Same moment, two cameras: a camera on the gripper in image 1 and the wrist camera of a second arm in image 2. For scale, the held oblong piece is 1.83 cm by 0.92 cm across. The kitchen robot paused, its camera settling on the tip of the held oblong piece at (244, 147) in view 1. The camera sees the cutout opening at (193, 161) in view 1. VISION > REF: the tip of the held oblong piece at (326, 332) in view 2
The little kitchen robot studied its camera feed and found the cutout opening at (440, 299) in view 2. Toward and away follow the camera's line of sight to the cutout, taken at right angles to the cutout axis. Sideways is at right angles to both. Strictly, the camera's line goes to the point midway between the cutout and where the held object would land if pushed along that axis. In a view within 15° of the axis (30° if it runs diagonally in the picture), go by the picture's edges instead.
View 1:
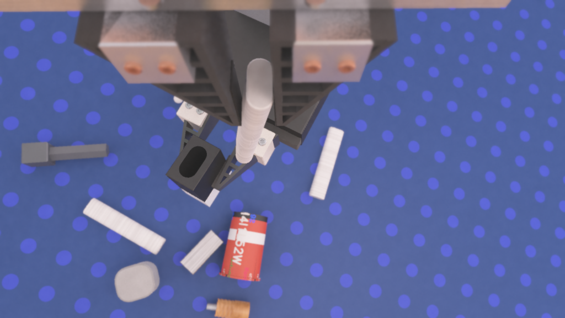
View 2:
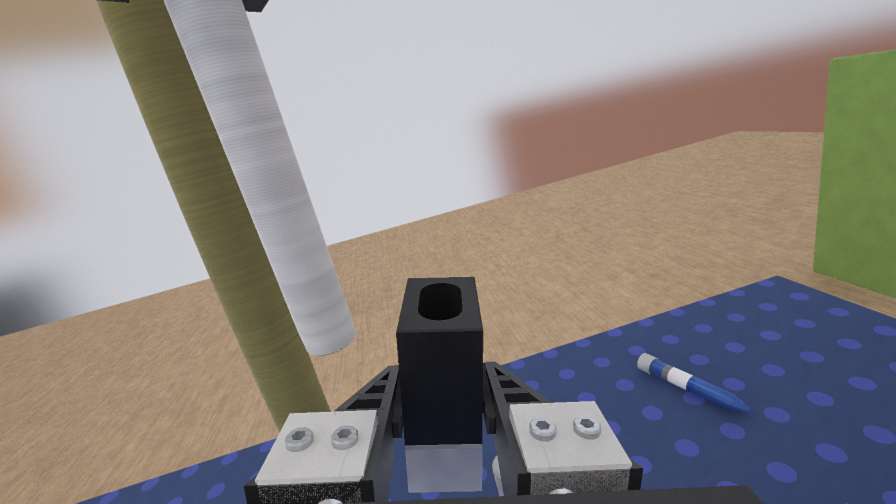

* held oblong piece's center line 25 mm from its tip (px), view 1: (247, 134)
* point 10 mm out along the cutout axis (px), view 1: (188, 155)
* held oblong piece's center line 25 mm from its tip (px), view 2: (280, 209)
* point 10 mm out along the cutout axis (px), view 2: (439, 261)
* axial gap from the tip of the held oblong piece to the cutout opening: 4 mm
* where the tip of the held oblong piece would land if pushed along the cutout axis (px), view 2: (329, 349)
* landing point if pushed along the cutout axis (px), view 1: (245, 149)
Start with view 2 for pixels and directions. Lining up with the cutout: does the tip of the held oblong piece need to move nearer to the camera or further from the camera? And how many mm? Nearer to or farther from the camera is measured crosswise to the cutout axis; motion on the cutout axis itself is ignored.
16 mm further
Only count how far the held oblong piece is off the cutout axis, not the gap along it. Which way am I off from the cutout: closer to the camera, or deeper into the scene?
Closer to the camera.
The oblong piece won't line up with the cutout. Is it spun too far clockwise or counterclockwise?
It's spun 30° too far counterclockwise.
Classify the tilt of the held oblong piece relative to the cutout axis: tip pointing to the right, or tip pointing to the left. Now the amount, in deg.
11 deg right
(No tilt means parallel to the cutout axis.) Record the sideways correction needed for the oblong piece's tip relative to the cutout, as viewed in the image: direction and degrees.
Left, 11°
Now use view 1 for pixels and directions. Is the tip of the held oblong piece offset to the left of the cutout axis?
no
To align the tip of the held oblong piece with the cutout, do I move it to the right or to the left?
left
